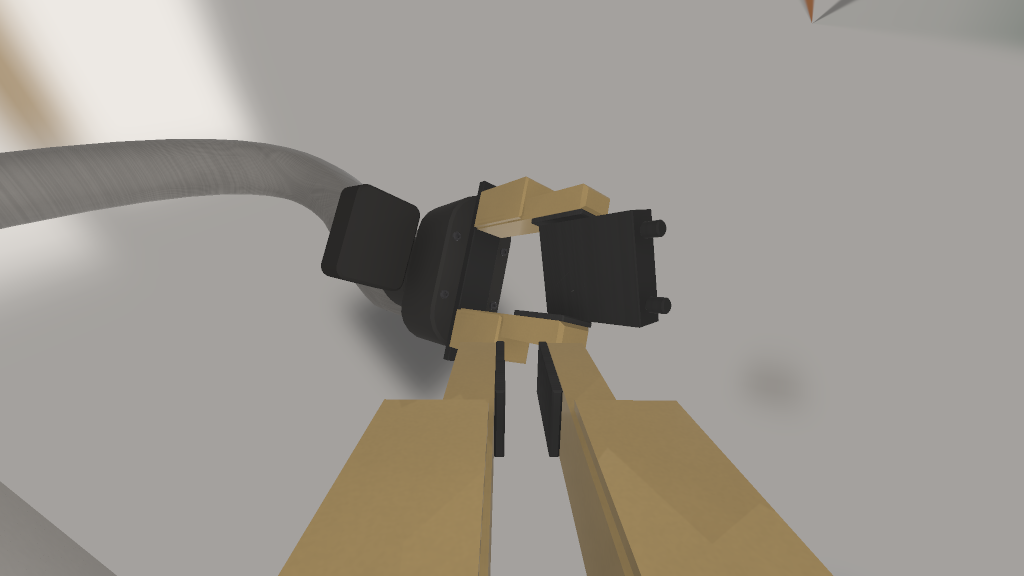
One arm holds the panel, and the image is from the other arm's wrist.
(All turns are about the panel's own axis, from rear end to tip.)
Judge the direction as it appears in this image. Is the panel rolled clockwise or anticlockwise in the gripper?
Anticlockwise
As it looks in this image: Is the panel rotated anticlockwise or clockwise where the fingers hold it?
Anticlockwise
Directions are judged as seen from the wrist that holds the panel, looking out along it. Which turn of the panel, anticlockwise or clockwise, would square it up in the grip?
Anticlockwise
